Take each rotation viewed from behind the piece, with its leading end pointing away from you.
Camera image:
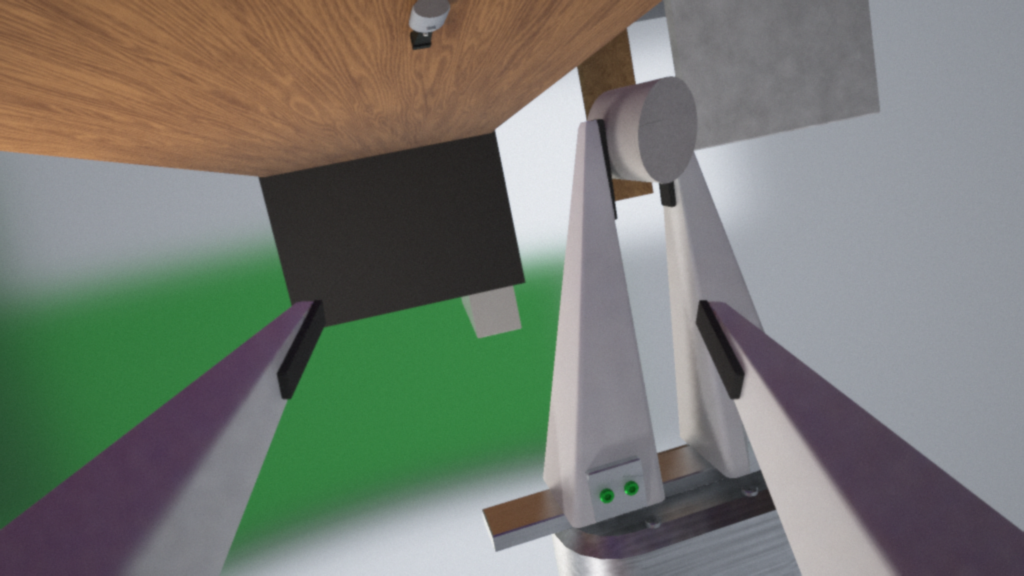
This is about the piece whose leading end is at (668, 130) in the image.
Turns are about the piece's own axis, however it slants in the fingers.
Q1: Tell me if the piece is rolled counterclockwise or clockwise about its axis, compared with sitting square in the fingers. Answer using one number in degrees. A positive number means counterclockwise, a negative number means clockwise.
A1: +13
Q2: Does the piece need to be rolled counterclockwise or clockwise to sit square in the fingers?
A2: Clockwise
